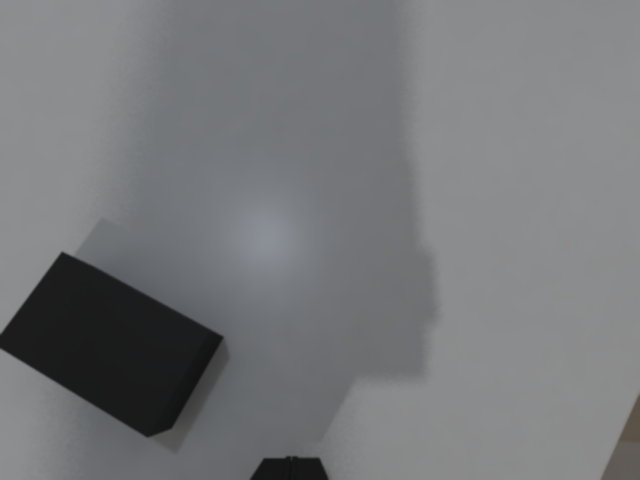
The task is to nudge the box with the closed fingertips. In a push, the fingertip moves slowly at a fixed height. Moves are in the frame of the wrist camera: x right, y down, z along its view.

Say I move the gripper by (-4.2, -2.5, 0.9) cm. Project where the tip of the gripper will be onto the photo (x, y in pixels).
(168, 381)

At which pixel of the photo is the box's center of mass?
(116, 340)

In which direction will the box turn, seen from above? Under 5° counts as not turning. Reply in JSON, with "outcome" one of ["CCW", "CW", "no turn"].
{"outcome": "no turn"}

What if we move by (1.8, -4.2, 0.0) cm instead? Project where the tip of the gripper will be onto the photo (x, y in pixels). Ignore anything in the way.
(350, 339)

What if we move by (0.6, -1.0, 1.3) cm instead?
(311, 420)
